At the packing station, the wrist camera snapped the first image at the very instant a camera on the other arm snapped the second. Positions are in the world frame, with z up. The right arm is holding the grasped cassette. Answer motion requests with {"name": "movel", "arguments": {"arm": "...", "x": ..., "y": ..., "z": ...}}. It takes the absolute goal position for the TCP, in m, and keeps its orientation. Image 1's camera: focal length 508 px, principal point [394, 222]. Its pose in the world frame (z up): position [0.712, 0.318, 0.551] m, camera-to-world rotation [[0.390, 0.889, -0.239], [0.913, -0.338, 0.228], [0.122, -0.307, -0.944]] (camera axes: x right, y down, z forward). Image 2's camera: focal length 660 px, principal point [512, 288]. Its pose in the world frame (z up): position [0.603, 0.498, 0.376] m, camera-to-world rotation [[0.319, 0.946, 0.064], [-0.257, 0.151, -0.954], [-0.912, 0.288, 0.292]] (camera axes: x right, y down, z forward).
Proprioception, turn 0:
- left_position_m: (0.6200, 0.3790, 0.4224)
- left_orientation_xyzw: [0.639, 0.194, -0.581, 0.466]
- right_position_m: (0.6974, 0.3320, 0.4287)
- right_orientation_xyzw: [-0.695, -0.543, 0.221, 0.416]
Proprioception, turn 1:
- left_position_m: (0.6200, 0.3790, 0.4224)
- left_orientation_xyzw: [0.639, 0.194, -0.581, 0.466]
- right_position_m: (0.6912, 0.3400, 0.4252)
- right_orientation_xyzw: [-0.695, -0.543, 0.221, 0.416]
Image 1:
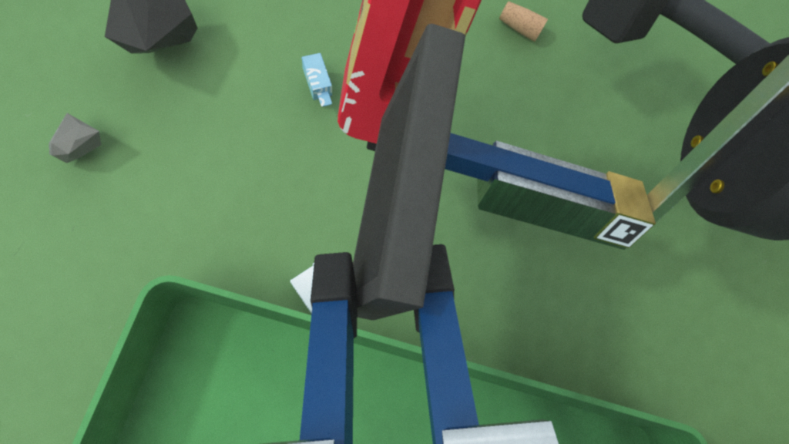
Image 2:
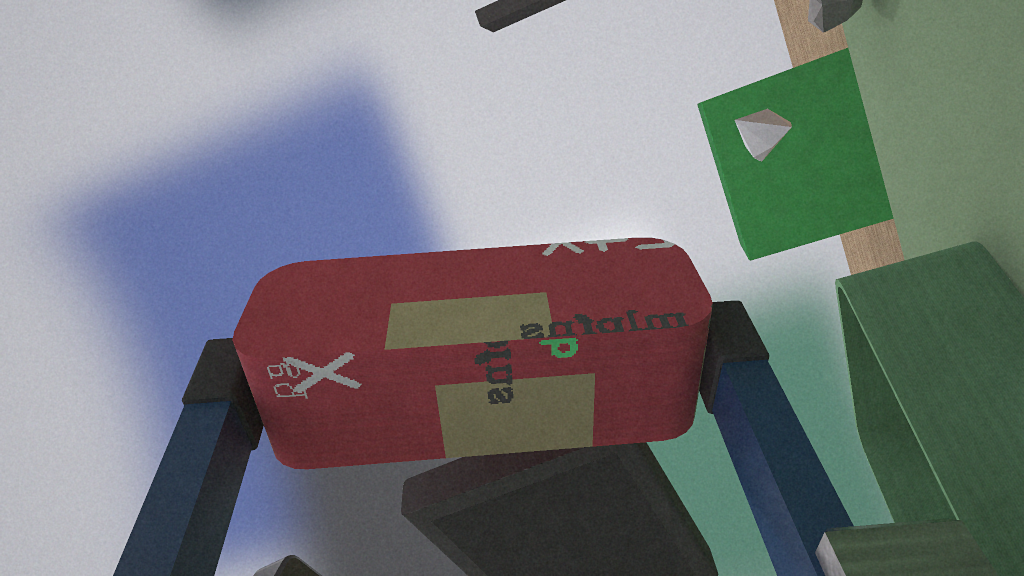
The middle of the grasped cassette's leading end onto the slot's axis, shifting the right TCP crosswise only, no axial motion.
{"name": "movel", "arguments": {"arm": "right", "x": 0.6887, "y": 0.3432, "z": 0.4346}}

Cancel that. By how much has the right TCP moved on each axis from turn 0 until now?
(-0.0062, 0.0080, -0.0035)

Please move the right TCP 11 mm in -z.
{"name": "movel", "arguments": {"arm": "right", "x": 0.6912, "y": 0.3400, "z": 0.4142}}

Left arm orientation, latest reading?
[0.639, 0.194, -0.581, 0.466]
